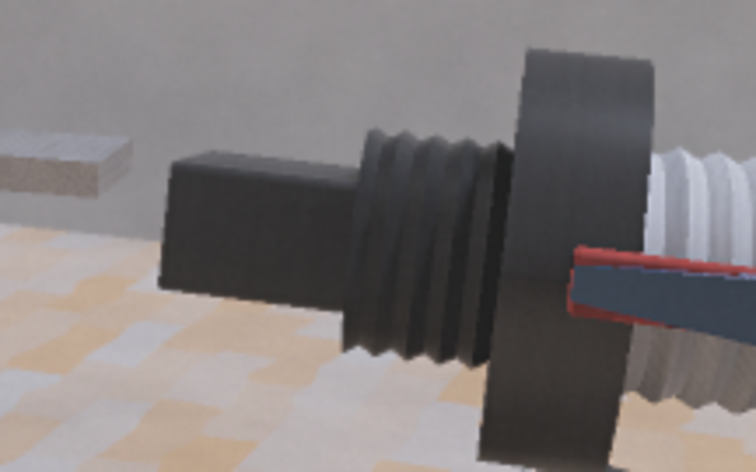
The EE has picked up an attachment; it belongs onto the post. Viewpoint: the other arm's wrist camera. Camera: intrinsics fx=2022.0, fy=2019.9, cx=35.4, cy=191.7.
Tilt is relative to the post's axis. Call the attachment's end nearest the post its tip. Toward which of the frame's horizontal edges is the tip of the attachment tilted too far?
Toward the top edge
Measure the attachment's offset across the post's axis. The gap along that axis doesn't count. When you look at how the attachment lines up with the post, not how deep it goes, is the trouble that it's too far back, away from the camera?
No
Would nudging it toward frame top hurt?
No
